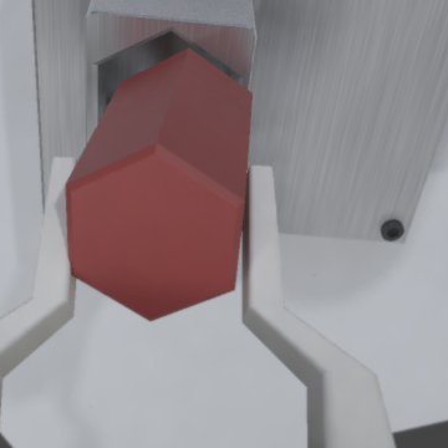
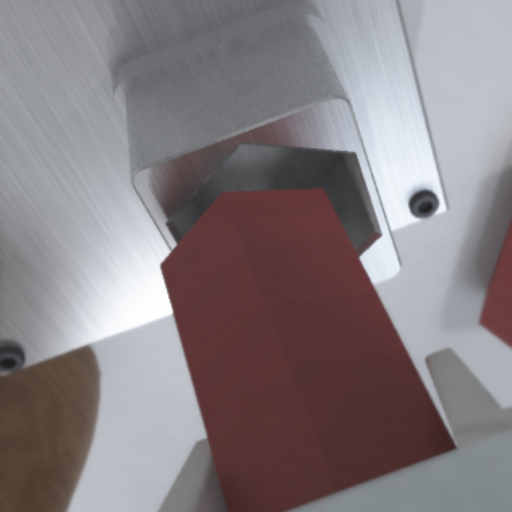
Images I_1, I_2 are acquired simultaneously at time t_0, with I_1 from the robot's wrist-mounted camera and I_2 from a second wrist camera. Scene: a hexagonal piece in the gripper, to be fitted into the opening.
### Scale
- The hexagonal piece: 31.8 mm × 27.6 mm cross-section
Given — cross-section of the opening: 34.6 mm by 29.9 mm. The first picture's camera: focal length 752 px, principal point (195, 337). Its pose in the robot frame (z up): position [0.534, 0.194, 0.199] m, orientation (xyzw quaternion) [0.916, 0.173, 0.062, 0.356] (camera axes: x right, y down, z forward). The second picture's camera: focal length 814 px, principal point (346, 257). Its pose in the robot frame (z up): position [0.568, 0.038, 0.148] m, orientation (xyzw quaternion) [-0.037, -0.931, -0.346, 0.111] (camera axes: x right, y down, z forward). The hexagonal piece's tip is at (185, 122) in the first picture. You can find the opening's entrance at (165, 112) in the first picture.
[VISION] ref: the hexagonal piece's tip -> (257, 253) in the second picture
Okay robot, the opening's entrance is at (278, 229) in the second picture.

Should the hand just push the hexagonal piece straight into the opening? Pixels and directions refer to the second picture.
No. Swing the hexagonal piece's back end 6° left and 6° closer to the camera, pivoting on its tip. Shift the hexagonal piece 4.3 mm right. Then guide it straight in.
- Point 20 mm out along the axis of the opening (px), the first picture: (161, 157)
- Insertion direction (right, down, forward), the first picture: [0.01, -0.67, 0.74]
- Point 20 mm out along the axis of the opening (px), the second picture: (302, 312)
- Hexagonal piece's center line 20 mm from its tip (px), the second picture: (294, 346)
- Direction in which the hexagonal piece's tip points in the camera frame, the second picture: [-0.34, -0.68, 0.65]
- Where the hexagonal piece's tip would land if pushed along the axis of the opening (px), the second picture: (253, 238)
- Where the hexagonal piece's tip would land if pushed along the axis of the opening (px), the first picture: (185, 114)
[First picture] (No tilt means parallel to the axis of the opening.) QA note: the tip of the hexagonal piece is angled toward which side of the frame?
Right
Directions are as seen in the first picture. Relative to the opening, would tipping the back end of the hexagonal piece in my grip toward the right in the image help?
Yes
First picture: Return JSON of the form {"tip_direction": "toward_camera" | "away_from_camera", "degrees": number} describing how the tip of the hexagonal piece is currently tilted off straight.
{"tip_direction": "away_from_camera", "degrees": 6}
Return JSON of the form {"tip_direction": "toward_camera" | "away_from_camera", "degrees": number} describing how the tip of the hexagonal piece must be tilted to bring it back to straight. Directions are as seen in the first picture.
{"tip_direction": "toward_camera", "degrees": 6}
